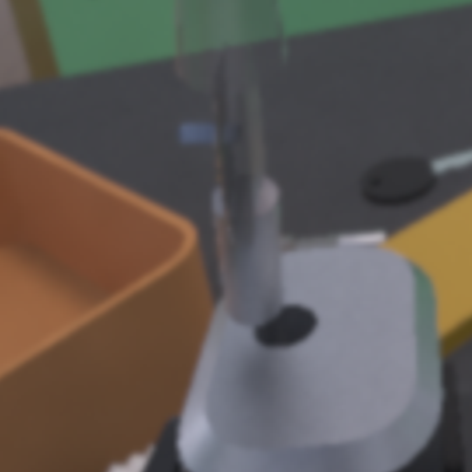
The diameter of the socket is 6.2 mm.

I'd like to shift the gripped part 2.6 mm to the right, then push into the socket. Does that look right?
No. Swing the gripped part's tail end 14.6° further from the camera, pivoting on its tip. Then make that move, and guide it straight in.
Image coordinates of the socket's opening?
(285, 325)
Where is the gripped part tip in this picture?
(255, 302)
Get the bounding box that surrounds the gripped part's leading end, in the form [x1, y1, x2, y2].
[225, 279, 284, 327]
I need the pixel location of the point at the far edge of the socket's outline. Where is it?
(283, 305)
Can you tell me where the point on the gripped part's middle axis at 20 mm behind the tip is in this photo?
(240, 147)
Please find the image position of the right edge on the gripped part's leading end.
(284, 297)
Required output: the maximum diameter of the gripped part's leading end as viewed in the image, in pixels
61 px
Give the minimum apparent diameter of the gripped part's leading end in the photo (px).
46 px
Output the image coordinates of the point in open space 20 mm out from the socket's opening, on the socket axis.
(270, 144)
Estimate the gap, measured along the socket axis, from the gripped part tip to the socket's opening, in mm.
3.5 mm
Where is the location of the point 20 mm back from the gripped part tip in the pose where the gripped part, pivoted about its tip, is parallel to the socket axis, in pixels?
(237, 114)
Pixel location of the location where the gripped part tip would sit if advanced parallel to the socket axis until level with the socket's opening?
(258, 333)
